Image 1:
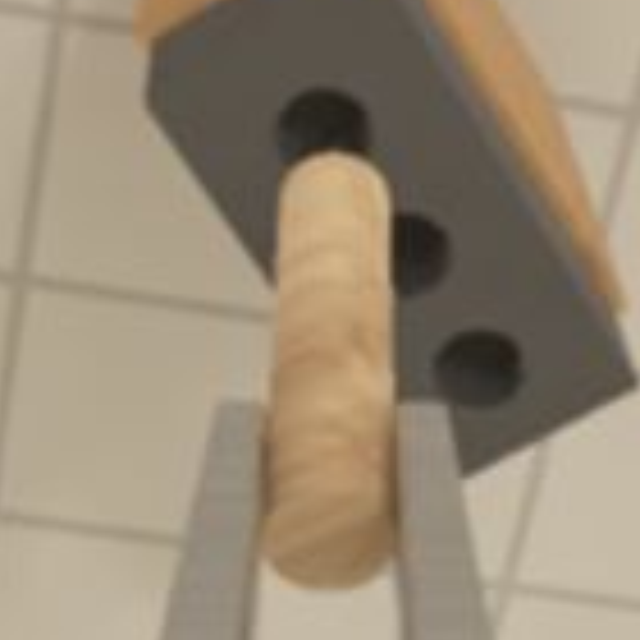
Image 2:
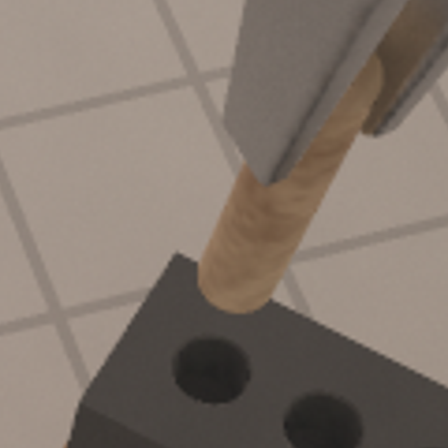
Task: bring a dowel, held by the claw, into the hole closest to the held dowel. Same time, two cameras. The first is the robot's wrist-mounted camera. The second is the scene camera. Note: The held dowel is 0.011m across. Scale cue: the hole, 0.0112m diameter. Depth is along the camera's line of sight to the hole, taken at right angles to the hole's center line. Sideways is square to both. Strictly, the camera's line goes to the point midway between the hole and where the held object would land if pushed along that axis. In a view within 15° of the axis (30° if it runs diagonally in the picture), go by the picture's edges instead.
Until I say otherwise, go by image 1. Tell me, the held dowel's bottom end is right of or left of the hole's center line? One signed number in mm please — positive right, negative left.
1
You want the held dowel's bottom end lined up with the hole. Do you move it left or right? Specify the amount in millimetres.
left, 1 mm
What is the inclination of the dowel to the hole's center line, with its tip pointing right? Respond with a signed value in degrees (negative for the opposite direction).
3
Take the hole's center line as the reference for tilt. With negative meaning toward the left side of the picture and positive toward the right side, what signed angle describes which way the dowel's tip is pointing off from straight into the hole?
+3°
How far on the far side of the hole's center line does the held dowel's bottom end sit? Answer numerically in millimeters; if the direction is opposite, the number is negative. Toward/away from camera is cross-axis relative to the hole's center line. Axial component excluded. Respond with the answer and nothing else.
-2
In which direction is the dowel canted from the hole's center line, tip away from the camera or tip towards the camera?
towards
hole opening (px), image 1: (323, 136)
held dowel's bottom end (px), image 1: (334, 201)
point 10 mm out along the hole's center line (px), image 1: (326, 173)
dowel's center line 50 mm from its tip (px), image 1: (328, 528)
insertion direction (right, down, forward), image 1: [-0.05, -0.41, 0.91]
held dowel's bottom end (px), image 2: (236, 276)
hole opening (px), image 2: (212, 369)
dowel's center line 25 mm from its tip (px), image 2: (280, 186)
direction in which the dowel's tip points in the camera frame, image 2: [-0.03, 0.31, 0.95]
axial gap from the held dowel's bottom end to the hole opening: 21 mm
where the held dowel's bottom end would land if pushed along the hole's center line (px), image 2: (207, 358)
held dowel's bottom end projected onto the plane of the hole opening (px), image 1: (327, 120)
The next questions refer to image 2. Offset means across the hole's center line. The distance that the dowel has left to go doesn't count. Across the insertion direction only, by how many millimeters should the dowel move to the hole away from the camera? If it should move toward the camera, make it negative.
-2 mm
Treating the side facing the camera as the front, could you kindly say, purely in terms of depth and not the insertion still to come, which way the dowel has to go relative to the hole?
Toward the front
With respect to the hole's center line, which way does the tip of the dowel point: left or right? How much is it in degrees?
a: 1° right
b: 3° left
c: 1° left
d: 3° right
b
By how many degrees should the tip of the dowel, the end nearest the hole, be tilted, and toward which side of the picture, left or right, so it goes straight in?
3° to the right
